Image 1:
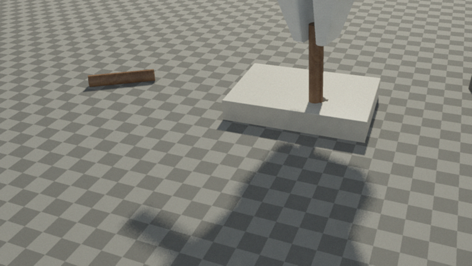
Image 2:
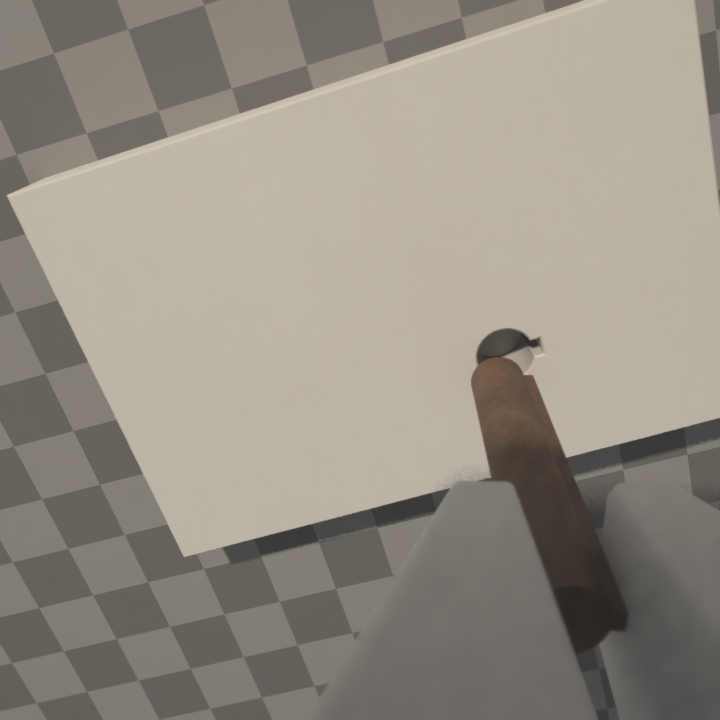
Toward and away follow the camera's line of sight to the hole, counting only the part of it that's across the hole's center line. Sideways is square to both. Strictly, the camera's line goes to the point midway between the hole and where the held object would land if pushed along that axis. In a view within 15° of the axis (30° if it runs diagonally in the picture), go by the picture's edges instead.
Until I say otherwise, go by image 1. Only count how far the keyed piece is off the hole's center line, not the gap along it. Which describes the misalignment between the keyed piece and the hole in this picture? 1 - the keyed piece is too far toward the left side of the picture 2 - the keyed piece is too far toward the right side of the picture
1
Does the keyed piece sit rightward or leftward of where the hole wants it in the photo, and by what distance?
Leftward, 2.6 mm
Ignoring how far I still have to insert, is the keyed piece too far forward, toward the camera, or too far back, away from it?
It's too far forward.
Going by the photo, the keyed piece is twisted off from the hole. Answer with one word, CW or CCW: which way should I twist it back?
CCW
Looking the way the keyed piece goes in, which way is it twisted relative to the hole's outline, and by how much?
Clockwise, 16.2°
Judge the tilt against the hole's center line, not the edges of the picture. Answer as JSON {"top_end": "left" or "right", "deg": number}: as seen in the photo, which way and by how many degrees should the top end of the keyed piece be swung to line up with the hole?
{"top_end": "right", "deg": 2.4}
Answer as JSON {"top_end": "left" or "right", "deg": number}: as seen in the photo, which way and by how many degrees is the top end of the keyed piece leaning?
{"top_end": "left", "deg": 2.4}
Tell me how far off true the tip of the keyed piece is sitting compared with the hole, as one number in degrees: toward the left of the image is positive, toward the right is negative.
-2.4°
